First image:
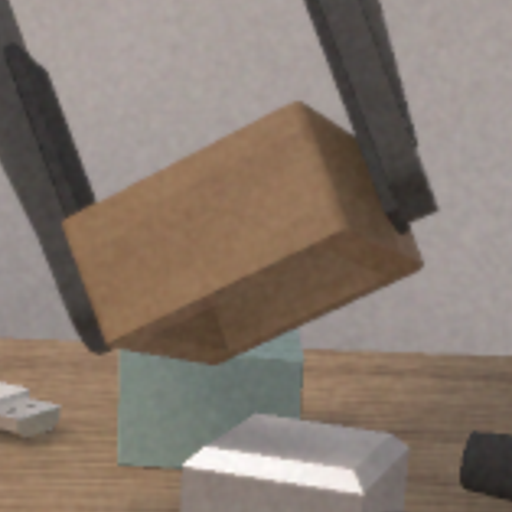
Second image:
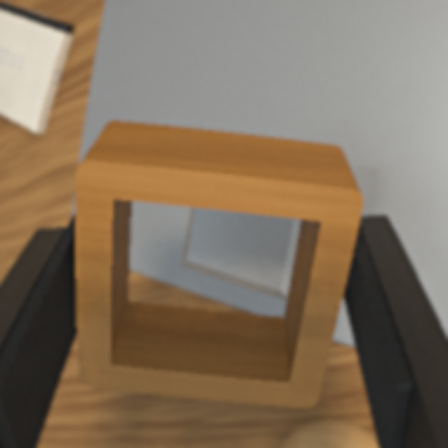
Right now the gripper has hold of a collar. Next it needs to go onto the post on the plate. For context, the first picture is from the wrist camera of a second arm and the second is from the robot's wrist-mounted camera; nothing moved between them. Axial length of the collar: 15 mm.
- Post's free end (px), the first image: [301, 440]
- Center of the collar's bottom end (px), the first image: [274, 305]
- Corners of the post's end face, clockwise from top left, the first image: [205, 447], [255, 413], [391, 433], [352, 470]
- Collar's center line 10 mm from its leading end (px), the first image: [244, 227]
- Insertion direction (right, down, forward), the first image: [-0.08, 0.92, 0.37]
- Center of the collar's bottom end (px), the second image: [213, 239]
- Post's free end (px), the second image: [240, 221]
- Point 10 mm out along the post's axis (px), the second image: [208, 226]
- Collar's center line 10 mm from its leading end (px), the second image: [209, 276]
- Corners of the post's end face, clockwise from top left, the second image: [203, 155], [302, 178], [280, 290], [186, 260]
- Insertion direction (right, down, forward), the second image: [0.45, -0.12, 0.89]
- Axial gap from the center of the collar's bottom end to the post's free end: 15.7 mm
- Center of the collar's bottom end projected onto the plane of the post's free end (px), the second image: [265, 229]
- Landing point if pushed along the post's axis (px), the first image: [266, 434]

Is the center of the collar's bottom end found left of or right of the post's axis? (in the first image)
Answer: Left

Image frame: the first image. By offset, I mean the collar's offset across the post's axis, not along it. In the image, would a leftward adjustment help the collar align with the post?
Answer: No

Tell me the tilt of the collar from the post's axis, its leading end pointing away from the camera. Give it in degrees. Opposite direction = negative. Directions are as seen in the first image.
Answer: -25

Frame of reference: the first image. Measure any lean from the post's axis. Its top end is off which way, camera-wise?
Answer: Away from the camera.

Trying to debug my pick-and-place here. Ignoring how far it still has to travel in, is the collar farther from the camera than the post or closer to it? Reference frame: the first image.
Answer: Farther

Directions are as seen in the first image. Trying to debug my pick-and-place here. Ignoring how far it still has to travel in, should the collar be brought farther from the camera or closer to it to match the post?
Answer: Closer

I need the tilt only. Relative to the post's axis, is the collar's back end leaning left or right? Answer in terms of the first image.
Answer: Left

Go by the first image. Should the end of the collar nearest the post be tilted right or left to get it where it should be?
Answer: left

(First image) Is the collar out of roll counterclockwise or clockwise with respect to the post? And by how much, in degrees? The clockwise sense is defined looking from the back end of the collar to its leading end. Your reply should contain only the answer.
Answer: 1° clockwise

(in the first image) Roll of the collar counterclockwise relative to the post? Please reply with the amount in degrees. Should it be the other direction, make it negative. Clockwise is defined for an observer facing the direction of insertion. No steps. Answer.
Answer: -1

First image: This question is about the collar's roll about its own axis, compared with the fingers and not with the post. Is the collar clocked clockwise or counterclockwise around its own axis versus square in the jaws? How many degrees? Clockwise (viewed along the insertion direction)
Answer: 9° clockwise
